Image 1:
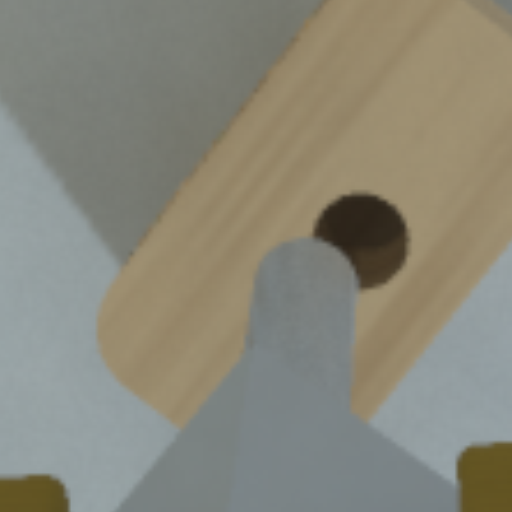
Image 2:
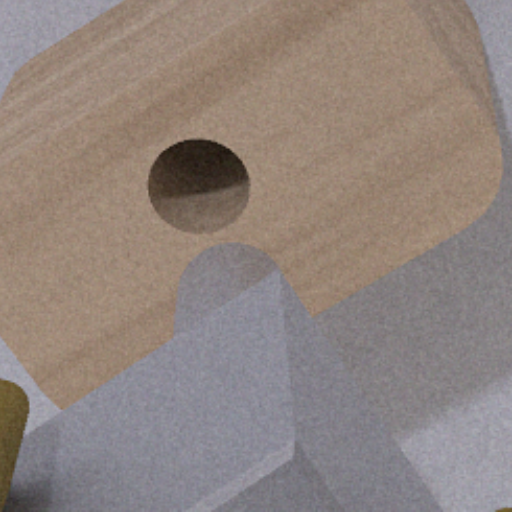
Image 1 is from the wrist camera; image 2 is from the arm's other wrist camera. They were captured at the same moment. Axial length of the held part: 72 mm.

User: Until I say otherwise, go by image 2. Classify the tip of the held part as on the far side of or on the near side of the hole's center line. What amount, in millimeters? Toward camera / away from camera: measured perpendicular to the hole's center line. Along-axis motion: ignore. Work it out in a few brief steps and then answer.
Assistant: Tip at (232, 294), hole at (198, 186)
Gap along the axis ≈ 18.6 mm
Pushed straight in, it lands at (244, 199)
Its miss has a component of 5.4 px to the far side
Scale that way ≈ 10.35 px/mm
Offset = 5.4 / 10.35 = 0.5 mm
Answer: far side, 0.5 mm
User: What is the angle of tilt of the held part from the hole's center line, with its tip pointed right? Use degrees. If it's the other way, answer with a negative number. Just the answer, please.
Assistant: -2
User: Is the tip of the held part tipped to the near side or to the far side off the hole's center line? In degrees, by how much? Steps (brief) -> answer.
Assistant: Tip at (232, 294)
30 mm back along its center line: (233, 418)
If it were straight, that would be at (207, 502)
The difference has a component of 81.7 px to the near side
At about 13.48 px/mm, that's 81.7 / 13.48 = 6.1 mm
Its back end leans asin(6.1 / 30) = 12° that way, so its tip points to the far side
Answer: far side, 12 degrees
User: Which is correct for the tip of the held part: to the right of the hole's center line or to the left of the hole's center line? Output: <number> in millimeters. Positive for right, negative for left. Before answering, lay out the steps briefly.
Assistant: Tip at (232, 294), hole at (198, 186)
Gap along the axis ≈ 18.6 mm
Pushed straight in, it lands at (244, 199)
Its miss has a component of 46.7 px right
Scale that way ≈ 11.22 px/mm
Offset = 46.7 / 11.22 = 4.2 mm
Answer: +4.2
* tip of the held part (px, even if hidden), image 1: (306, 282)
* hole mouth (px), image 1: (360, 241)
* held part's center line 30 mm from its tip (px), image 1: (289, 438)
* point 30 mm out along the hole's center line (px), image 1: (349, 306)
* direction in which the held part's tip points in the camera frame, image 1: [0.03, -0.36, 0.93]
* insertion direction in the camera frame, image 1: [0.04, -0.16, 0.99]
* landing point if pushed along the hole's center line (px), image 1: (316, 244)
